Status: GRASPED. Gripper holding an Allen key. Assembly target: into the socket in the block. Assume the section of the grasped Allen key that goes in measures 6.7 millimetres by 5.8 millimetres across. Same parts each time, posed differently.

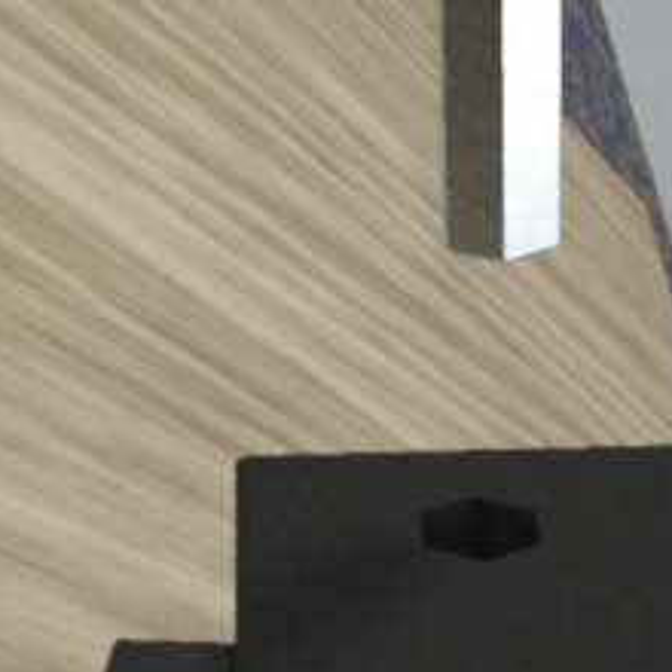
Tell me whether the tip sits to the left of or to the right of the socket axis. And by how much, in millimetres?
right, 0.9 mm
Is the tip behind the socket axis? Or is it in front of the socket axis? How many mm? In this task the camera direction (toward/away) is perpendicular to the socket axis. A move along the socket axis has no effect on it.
behind, 4.5 mm
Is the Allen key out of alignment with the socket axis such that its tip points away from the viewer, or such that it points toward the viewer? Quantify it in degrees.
away, 2°
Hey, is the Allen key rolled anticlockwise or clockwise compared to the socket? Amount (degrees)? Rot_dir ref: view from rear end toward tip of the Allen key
anticlockwise, 1°
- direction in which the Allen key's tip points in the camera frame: [-0.01, 0.79, 0.62]

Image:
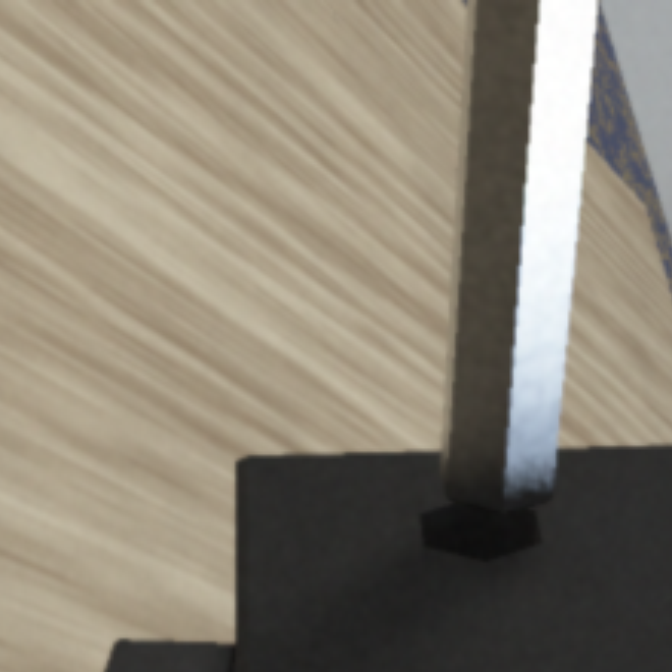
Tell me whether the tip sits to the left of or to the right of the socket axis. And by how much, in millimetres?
right, 0.8 mm
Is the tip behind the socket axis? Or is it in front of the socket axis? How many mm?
in front, 1.0 mm
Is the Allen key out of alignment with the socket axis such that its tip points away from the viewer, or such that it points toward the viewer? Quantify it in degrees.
toward, 2°
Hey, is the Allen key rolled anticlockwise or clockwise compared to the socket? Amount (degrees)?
anticlockwise, 2°
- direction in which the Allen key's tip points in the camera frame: [-0.08, 0.83, 0.55]

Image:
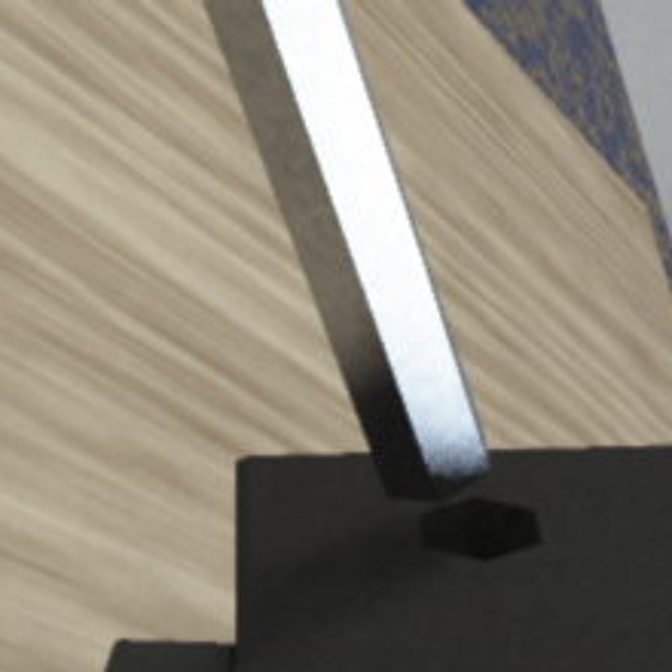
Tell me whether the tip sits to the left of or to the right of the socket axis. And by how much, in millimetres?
left, 2.3 mm
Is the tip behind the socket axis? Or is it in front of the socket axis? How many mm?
in front, 0.1 mm
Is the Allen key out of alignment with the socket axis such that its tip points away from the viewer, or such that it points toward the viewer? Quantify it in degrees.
away, 8°
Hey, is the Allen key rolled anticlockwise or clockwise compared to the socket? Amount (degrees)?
clockwise, 1°
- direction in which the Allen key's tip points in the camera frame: [0.25, 0.70, 0.67]

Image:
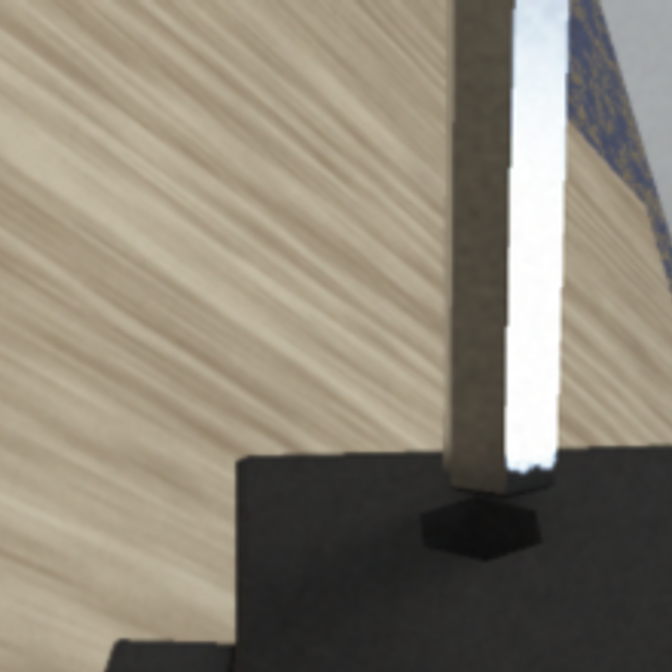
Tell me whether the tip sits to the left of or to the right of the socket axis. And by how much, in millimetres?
right, 1.0 mm
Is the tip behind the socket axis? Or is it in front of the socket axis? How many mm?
behind, 1.8 mm
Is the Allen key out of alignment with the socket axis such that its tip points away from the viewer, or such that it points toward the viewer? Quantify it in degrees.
toward, 10°
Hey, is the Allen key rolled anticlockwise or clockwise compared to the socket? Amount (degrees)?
anticlockwise, 2°
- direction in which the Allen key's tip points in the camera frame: [-0.03, 0.90, 0.44]

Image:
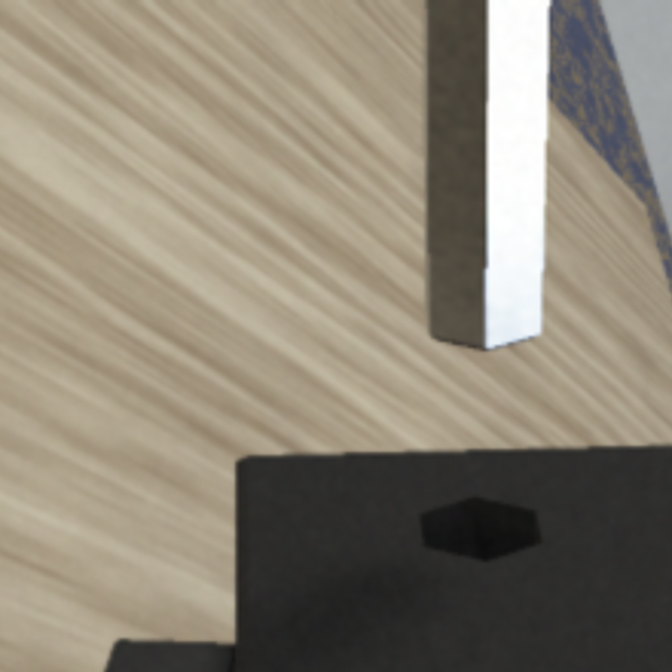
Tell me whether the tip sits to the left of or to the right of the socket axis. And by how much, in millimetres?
0.0 mm
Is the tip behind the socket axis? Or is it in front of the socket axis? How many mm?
0.0 mm
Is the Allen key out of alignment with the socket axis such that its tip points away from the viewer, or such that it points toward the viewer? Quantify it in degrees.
0°
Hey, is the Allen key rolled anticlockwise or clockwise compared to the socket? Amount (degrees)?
0°
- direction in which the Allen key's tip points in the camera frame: [-0.03, 0.81, 0.59]
